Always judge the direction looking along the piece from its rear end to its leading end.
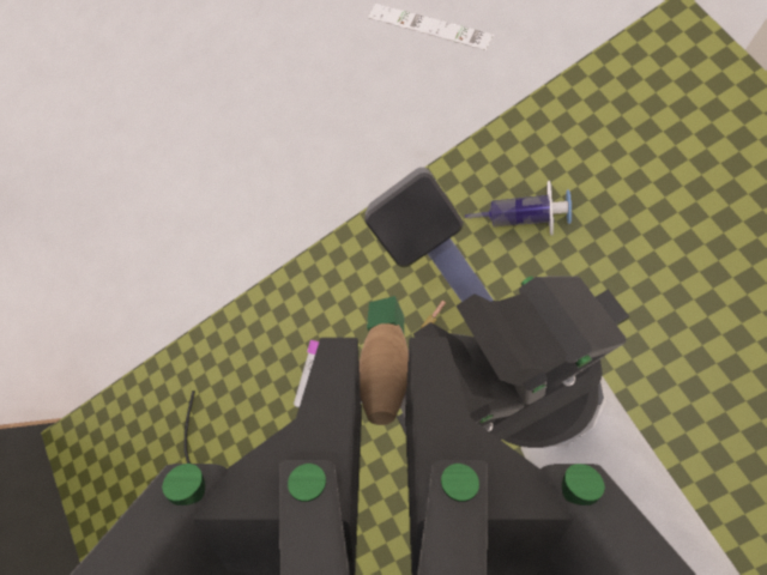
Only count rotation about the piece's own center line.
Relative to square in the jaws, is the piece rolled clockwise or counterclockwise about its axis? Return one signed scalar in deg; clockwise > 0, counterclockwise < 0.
-20
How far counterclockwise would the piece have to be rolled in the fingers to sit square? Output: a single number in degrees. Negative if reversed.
-20
